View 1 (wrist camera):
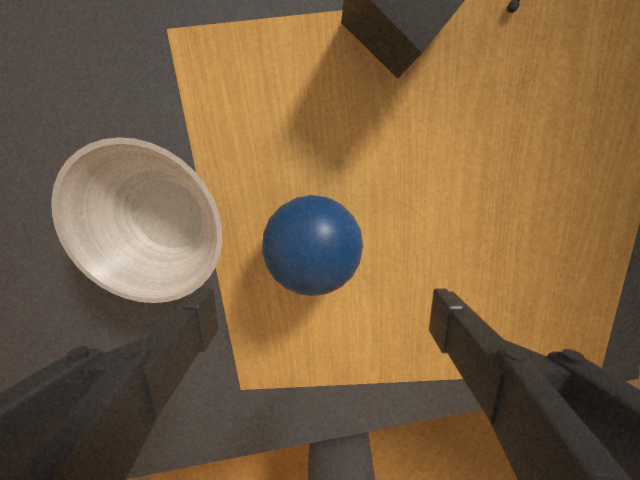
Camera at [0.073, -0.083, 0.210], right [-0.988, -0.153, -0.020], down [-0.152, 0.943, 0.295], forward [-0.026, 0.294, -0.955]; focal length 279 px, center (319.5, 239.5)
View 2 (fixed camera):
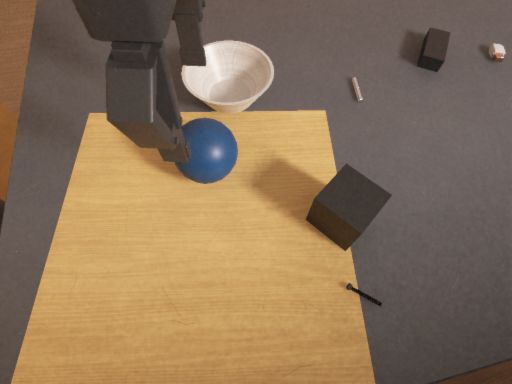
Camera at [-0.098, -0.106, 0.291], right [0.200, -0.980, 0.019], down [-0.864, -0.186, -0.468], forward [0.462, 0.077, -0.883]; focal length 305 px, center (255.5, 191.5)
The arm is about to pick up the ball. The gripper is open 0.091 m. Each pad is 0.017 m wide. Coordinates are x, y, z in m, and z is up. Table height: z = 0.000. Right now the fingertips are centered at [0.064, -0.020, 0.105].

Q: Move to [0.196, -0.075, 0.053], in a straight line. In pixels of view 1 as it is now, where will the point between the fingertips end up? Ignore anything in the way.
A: [95, 130]

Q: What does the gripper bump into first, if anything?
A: Nothing
